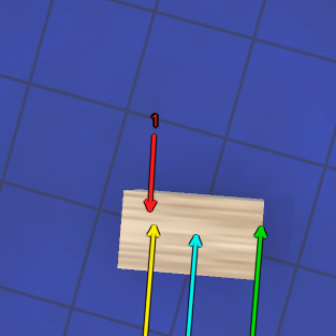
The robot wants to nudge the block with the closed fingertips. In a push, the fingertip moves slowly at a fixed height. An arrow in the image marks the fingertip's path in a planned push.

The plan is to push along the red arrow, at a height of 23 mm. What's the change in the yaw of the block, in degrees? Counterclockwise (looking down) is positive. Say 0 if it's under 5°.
22
